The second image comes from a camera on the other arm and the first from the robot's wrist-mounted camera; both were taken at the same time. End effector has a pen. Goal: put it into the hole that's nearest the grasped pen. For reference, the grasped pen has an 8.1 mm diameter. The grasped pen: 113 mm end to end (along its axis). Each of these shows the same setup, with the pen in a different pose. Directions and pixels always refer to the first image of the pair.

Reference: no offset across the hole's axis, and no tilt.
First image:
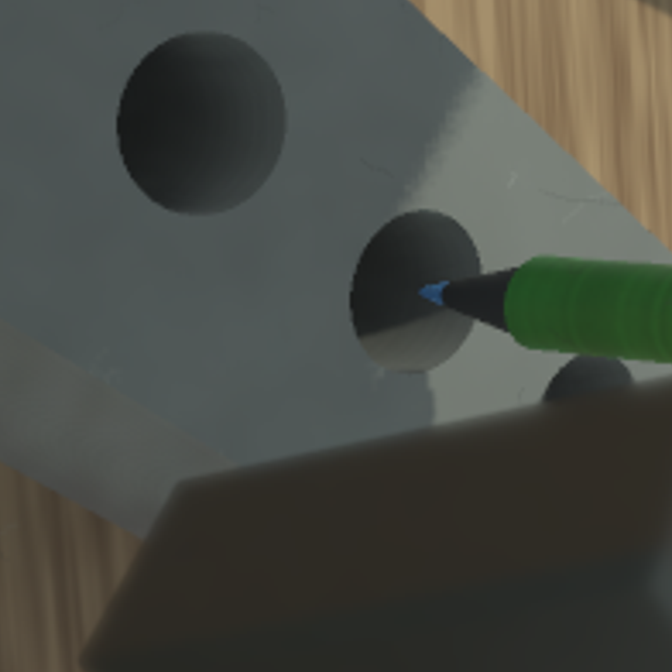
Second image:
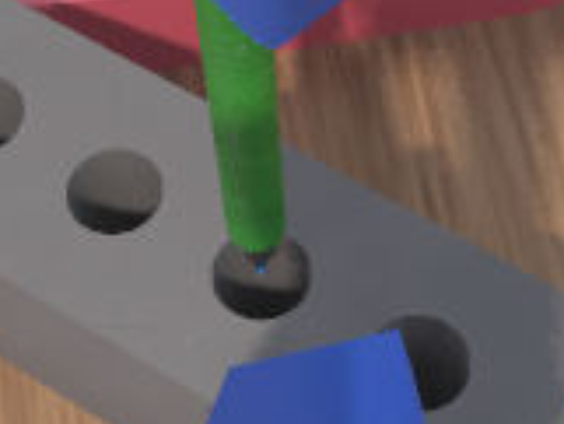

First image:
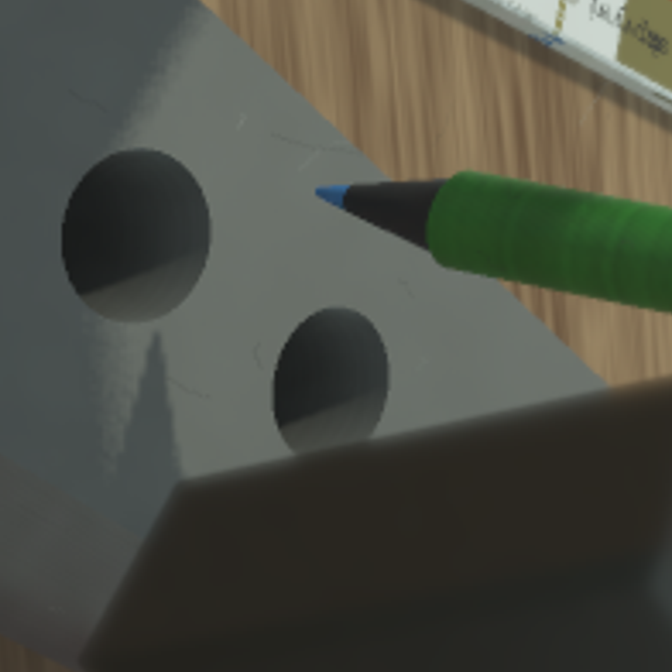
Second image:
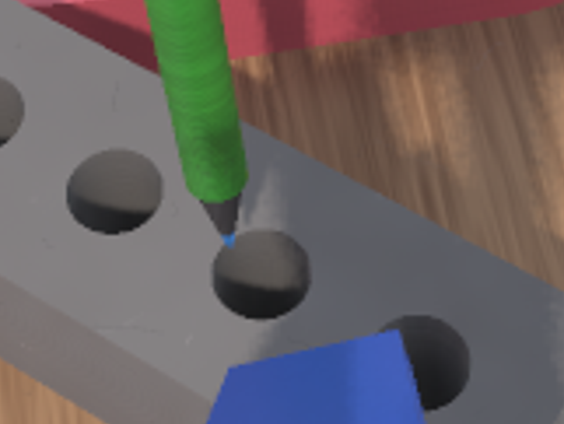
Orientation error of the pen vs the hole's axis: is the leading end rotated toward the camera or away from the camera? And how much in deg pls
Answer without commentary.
3° toward
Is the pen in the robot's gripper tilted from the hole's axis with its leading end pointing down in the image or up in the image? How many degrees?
10° up

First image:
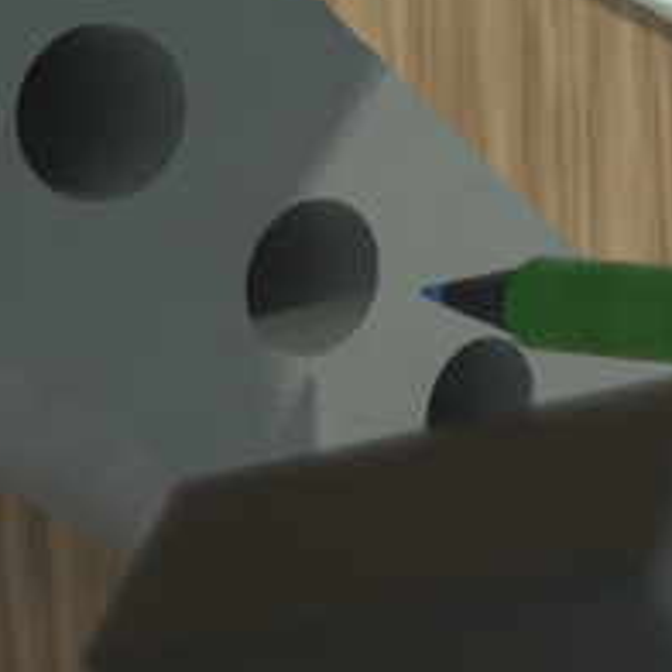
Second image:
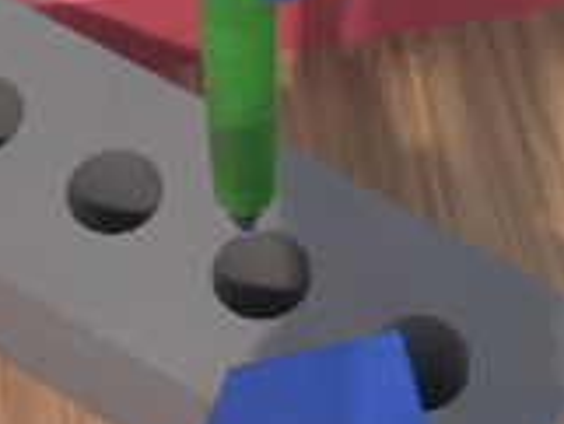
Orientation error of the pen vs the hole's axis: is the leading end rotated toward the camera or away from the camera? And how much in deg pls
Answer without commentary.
3° away
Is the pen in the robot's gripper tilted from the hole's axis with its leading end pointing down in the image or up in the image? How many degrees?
2° down

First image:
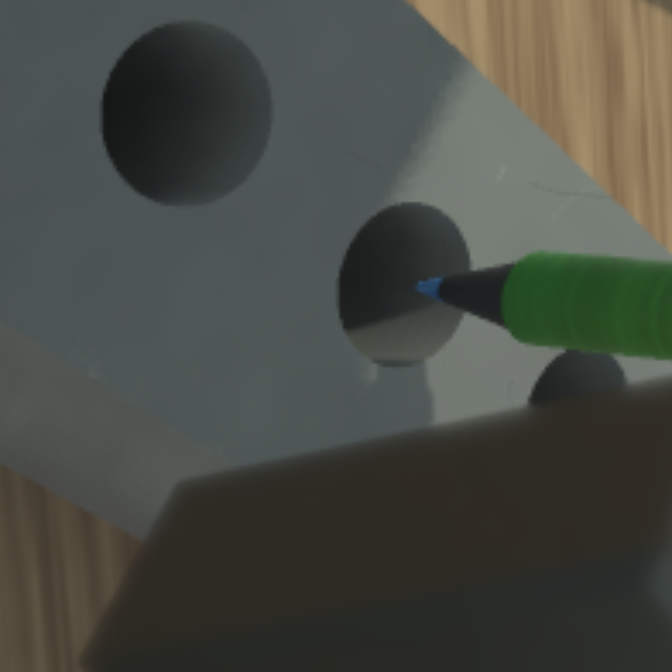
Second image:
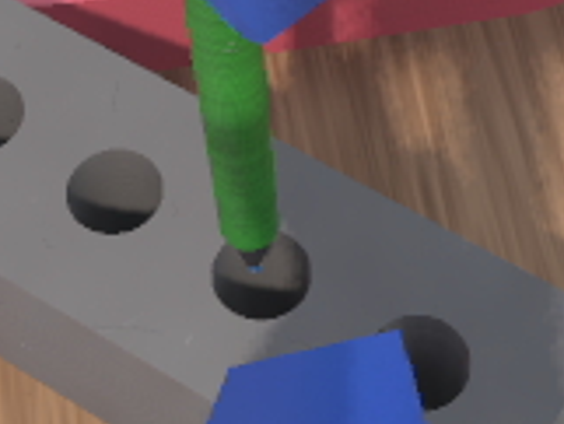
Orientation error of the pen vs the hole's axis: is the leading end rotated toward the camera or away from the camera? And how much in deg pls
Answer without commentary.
0°
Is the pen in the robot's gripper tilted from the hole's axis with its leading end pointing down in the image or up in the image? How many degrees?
0°

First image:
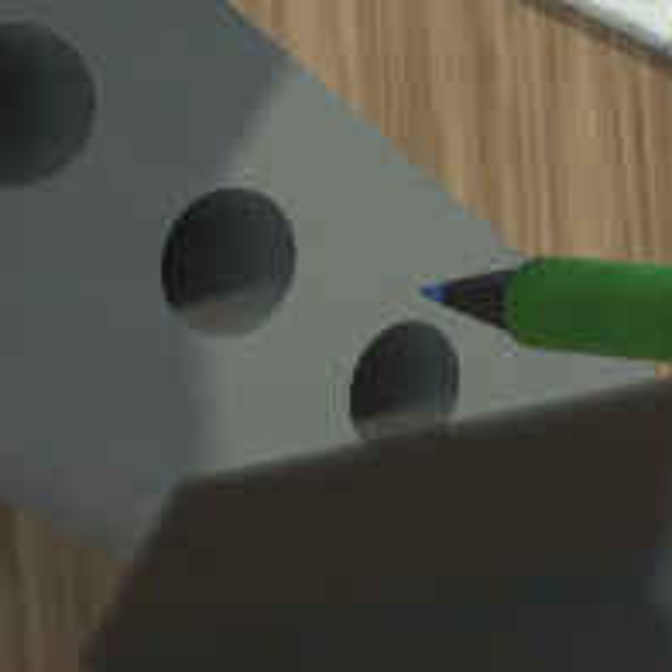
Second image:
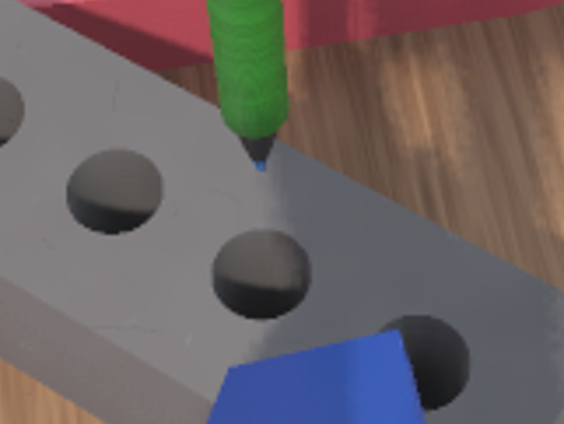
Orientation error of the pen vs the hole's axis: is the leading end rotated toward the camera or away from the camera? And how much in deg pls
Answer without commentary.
0°
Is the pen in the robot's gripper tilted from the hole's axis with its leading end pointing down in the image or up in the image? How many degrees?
0°

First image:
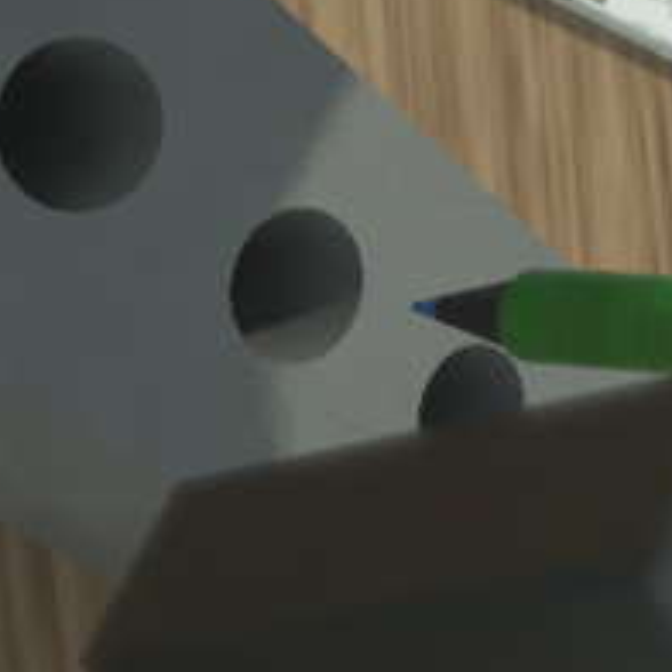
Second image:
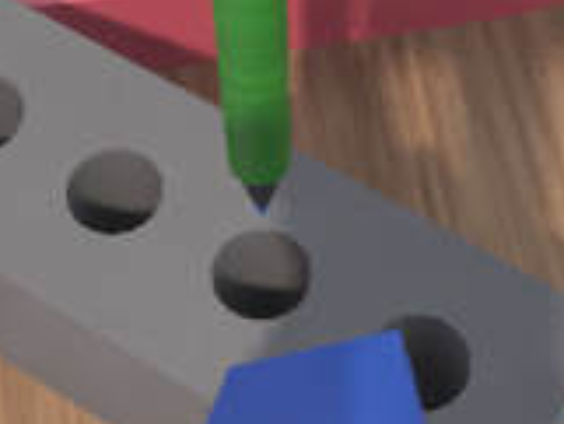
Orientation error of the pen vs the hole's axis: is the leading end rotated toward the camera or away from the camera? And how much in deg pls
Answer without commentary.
1° away
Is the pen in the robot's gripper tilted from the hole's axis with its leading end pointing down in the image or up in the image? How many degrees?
1° up
